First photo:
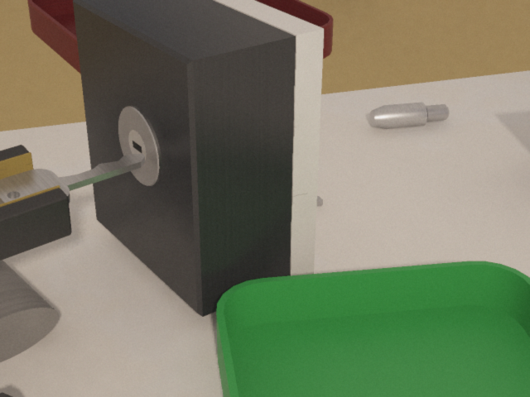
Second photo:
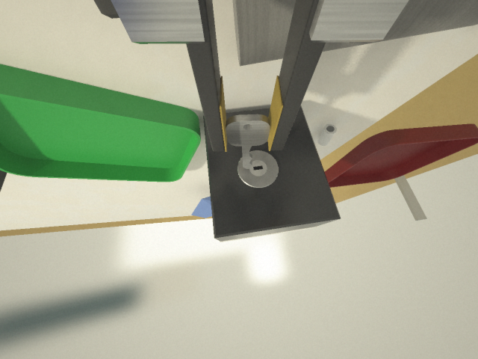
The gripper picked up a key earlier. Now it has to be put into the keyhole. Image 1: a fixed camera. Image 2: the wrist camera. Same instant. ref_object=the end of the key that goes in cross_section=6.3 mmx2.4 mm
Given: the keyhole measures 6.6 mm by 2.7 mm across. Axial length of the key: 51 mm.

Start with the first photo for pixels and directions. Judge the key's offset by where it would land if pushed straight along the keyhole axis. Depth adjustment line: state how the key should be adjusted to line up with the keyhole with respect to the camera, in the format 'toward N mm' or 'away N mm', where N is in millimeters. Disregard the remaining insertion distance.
away 6.1 mm
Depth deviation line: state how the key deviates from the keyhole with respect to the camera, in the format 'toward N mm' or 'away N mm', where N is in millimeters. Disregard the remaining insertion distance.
toward 6.1 mm
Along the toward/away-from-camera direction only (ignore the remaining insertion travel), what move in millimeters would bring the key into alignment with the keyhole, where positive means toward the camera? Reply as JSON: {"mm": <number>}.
{"mm": -6.1}
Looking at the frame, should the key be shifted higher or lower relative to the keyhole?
Higher
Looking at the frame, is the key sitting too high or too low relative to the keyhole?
Too low
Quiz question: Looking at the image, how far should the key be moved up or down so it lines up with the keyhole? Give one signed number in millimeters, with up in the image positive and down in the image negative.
+4.2 mm
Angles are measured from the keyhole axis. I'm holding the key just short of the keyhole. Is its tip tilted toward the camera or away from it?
Away from the camera.
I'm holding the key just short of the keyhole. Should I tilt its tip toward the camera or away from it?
Toward the camera.
